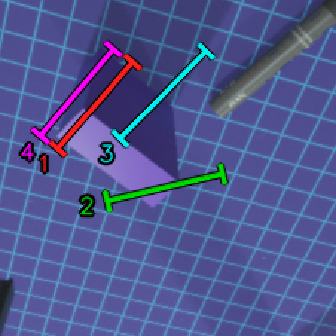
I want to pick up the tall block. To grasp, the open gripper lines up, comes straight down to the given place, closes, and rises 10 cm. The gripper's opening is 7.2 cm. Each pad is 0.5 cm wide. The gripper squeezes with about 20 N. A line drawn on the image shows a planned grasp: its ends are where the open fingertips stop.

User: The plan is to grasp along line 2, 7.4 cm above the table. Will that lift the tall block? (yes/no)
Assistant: no
